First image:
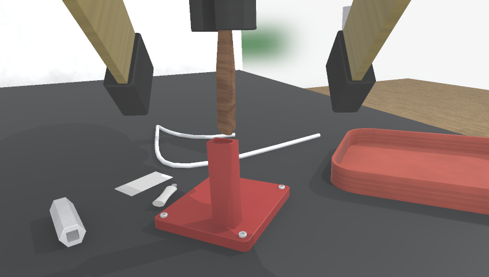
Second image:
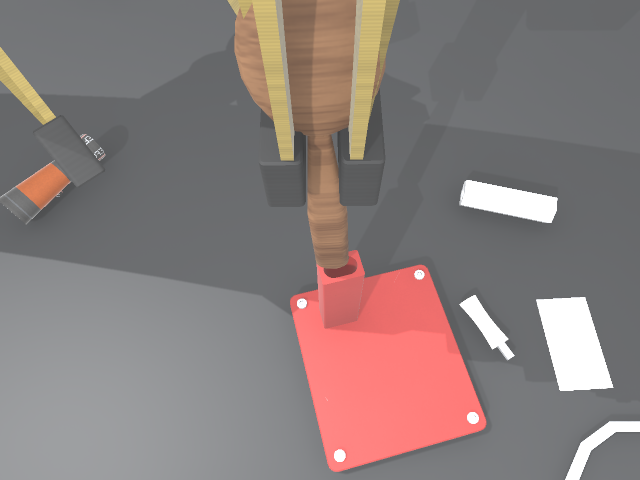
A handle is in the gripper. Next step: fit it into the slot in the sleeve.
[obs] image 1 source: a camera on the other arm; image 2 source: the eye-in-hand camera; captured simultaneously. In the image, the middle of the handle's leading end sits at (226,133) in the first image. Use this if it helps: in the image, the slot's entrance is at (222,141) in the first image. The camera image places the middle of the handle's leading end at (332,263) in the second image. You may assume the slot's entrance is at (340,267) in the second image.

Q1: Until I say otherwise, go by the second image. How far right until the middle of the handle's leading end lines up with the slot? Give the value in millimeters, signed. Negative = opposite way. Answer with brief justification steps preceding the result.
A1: Bottom at (332,263), slot at (340,267)
Gap along the axis ≈ 4.7 mm
Pushed straight in, it lands at (332,268)
Its miss has a component of 7.8 px left
Scale that way ≈ 2.72 px/mm
Offset = 7.8 / 2.72 = 2.9 mm
=> 2.9
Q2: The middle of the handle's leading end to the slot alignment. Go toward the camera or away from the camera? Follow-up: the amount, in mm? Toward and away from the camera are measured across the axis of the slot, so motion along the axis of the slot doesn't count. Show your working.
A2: The second image: bottom at (332,263), slot at (340,267)
The first image: bottom at (226,133), slot at (222,141)
Let g be the gap along the axis, d the offset away from the second image's camera, and s the offset to the right in the second image
s ≈ -2.9 mm
In the second image it looks 1.1 mm out along the axis: 0.41 g + 0.91 d + 0.02 s = 1.1
In the first image it looks 4.0 mm out along the axis: 0.95 g - 0.21 d + 0.22 s = 4.0
Solving: g = 4.7 mm, d = -0.8 mm
=> 0.8 mm away
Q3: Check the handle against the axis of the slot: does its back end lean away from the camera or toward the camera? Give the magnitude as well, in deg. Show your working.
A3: If it were straight, the handle would be seen about 24° from end-on
It's seen about 24° from end-on
Its back end leans 24 - 24 = 0°
=> 0°
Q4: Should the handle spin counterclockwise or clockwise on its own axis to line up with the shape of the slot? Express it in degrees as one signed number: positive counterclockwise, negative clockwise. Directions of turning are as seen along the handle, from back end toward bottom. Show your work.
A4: Across its bottom, its midline runs from (323,264) to (342,263)
Matched to the slot, that would run from (323,266) to (342,261)
So it's rolled about 13° clockwise
=> 13
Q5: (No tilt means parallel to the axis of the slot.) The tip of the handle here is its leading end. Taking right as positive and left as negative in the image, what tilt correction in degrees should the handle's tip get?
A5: -3°
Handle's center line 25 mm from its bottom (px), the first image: (225,90)
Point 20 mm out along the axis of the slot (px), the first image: (220,107)
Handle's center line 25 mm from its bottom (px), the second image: (329,231)
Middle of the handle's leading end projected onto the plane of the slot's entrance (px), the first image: (226,141)
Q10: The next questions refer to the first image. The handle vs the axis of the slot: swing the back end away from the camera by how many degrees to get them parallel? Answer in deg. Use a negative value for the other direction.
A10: 1
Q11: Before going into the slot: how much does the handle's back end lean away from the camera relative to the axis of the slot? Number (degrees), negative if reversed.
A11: -1
